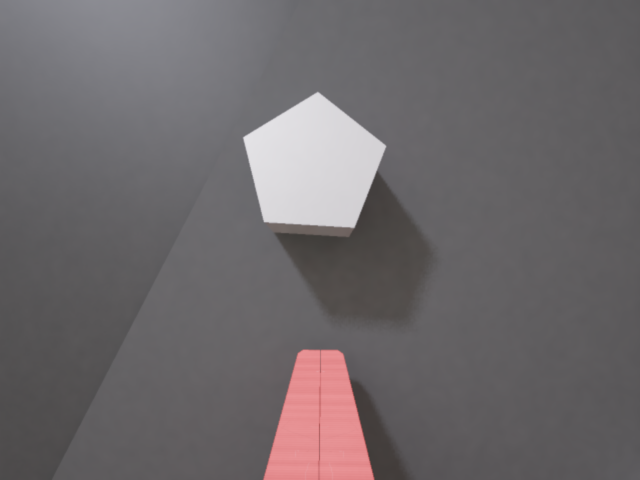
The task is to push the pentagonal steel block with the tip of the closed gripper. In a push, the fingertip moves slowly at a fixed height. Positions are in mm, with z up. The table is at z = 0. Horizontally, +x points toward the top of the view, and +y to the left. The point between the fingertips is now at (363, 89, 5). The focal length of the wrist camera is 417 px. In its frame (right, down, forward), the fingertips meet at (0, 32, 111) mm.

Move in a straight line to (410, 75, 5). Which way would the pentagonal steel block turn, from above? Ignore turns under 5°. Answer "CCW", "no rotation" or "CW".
CCW

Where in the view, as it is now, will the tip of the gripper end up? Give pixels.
(369, 186)
